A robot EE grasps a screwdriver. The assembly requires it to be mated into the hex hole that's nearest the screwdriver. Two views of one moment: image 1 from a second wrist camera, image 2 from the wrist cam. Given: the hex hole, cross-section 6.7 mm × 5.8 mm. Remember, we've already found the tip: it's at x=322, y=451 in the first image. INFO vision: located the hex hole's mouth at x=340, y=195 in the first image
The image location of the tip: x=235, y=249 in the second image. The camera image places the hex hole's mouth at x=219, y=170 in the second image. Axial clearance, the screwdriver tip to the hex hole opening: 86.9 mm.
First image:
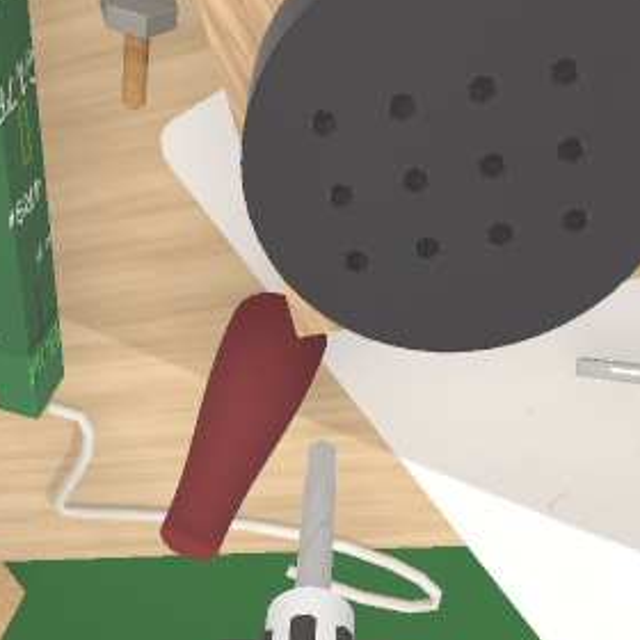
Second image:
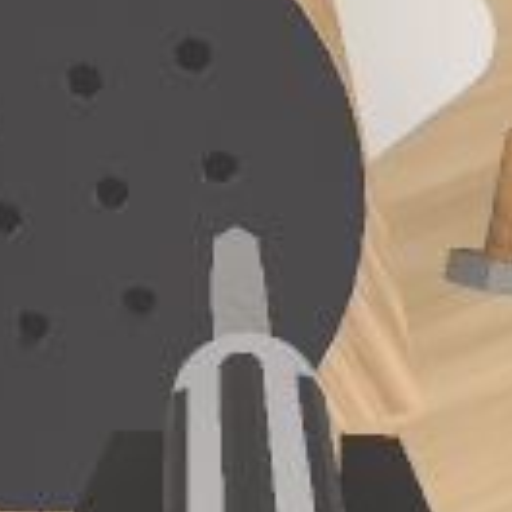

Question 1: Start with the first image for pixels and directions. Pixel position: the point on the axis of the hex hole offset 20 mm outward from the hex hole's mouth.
x=338, y=241
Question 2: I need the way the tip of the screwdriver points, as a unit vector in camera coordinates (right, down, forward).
[0.06, -0.64, 0.76]
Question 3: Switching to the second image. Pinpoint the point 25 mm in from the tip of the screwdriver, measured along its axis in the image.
x=240, y=323
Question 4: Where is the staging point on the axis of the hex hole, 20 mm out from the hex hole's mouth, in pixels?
x=219, y=189
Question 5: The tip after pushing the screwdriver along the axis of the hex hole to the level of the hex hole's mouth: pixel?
x=232, y=149
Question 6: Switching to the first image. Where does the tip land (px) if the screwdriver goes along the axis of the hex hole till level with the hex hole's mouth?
x=331, y=207
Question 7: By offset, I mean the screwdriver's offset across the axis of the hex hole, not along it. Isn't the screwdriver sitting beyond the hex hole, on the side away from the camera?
Yes
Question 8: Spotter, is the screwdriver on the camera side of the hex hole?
No
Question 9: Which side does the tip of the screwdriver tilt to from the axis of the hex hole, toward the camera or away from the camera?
Away
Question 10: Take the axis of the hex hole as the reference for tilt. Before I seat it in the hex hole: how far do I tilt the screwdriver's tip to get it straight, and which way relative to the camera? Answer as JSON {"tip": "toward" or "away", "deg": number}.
{"tip": "toward", "deg": 7}
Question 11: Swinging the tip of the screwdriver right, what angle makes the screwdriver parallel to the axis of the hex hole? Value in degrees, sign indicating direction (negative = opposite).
-1
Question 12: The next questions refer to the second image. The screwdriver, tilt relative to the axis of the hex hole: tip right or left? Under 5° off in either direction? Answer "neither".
neither
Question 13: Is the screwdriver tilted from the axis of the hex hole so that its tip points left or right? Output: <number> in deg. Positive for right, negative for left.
-1
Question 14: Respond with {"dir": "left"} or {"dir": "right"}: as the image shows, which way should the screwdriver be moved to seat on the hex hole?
{"dir": "left"}
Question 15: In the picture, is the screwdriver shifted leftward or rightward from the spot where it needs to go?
It's shifted rightward.
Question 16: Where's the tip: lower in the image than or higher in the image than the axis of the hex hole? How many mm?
3.3 mm higher
